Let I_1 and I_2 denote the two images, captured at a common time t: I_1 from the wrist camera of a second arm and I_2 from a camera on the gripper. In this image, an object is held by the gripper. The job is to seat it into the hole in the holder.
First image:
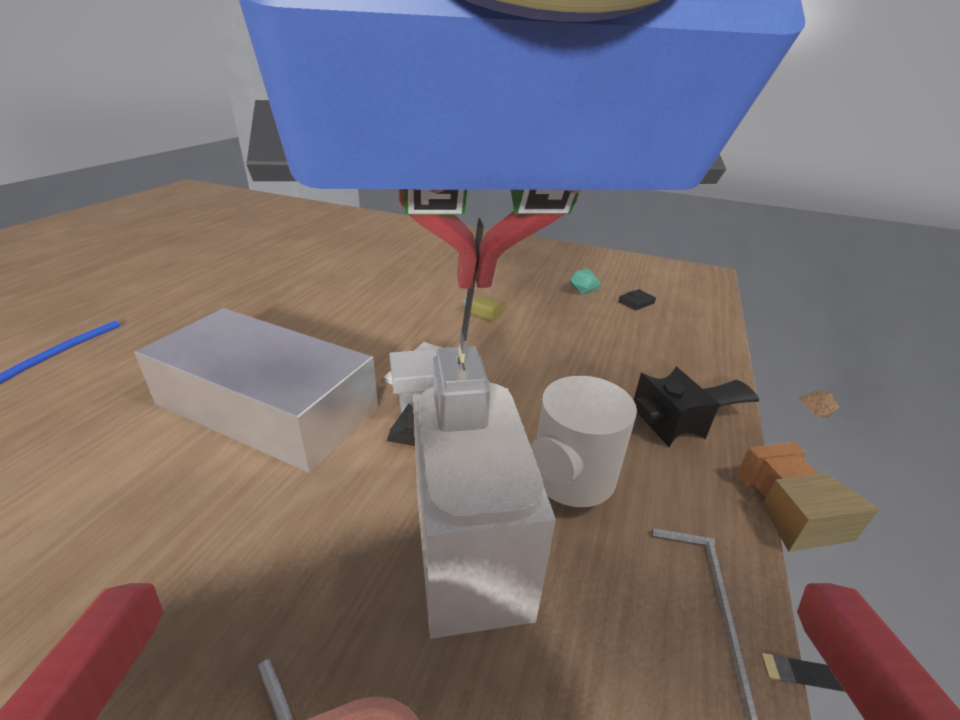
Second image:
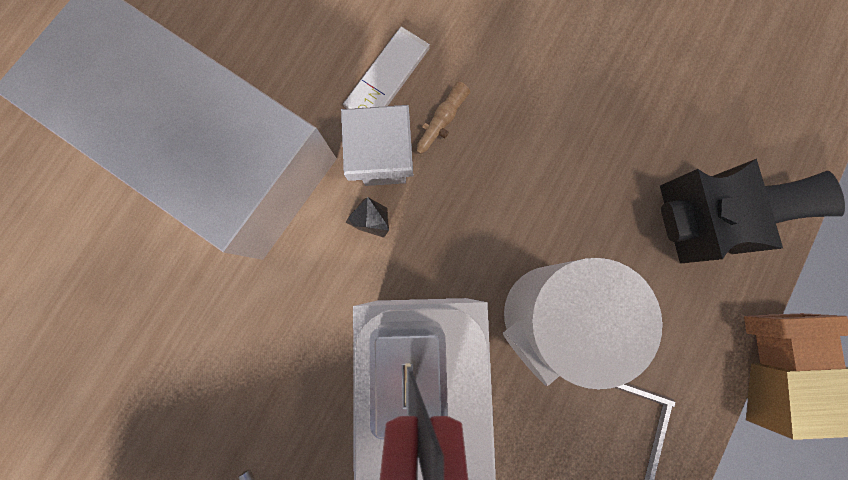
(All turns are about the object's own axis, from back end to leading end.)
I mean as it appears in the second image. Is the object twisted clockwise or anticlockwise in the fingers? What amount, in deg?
0 deg
